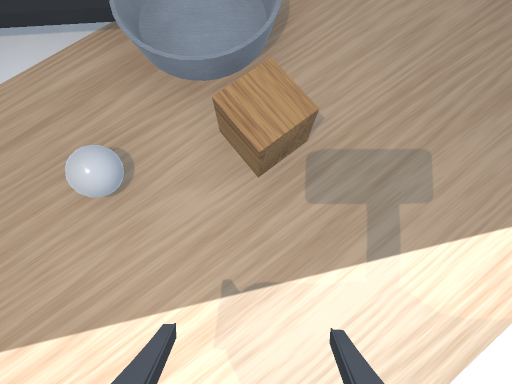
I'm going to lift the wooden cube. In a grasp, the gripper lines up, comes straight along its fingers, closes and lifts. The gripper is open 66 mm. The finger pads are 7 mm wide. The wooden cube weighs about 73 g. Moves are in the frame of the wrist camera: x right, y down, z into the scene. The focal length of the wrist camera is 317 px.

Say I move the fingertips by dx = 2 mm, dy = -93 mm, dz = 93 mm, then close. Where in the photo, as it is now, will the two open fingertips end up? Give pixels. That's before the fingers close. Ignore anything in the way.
(211, 145) and (302, 148)

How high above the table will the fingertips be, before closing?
19 mm

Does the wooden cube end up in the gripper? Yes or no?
No

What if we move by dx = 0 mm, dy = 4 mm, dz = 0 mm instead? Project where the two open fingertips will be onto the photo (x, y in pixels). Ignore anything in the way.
(176, 340) and (329, 345)

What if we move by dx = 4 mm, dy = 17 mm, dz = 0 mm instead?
(184, 368) and (338, 374)
